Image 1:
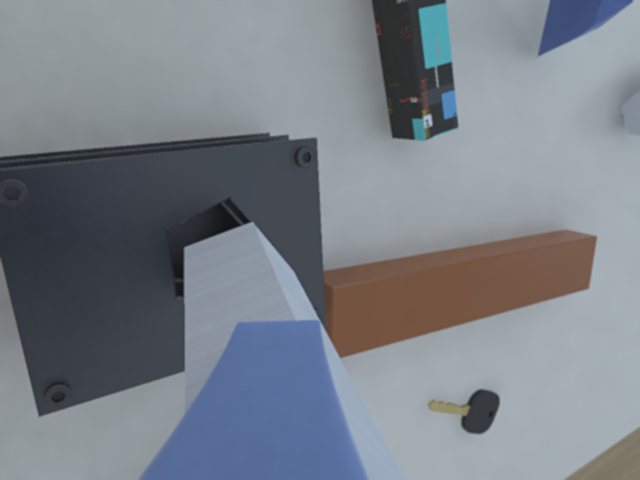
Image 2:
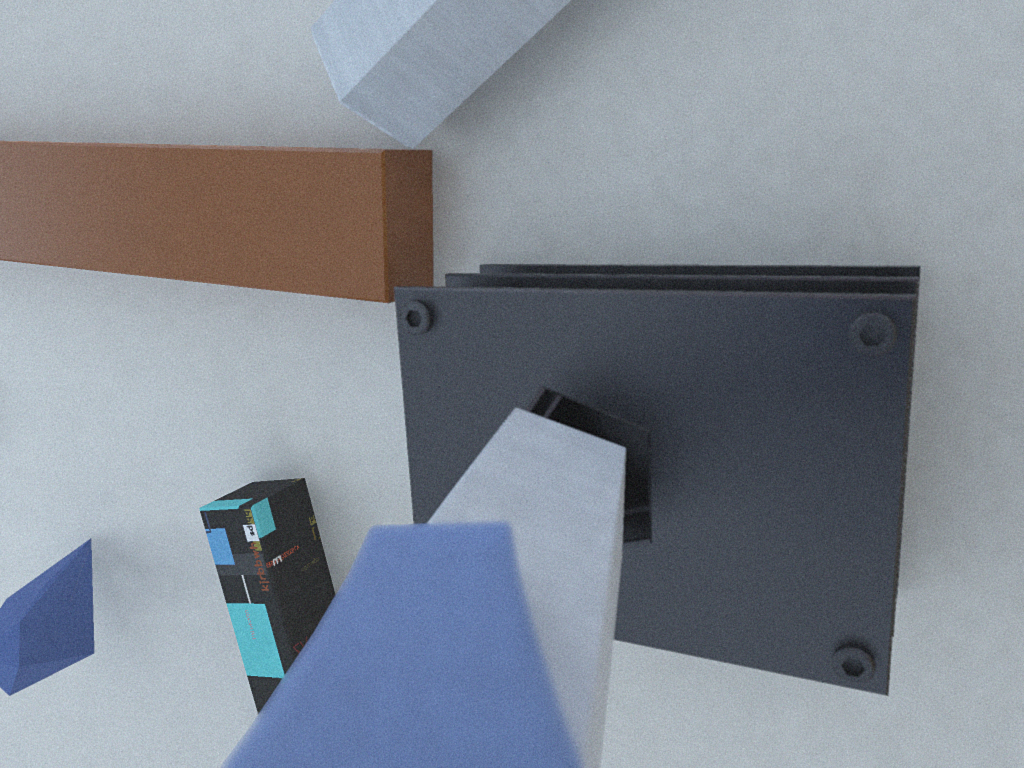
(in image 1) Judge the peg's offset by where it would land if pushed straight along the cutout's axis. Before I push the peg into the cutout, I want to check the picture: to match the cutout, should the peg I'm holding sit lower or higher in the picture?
higher
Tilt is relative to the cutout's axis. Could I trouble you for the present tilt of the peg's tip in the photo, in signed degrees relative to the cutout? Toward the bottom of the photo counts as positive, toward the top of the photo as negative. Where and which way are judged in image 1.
-4.1°
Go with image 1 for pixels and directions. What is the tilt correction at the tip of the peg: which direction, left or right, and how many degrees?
Left, 16.2°
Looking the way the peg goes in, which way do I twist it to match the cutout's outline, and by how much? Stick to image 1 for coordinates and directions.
Counterclockwise, 2.3°
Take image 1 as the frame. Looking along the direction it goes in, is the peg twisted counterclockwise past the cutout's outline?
No.
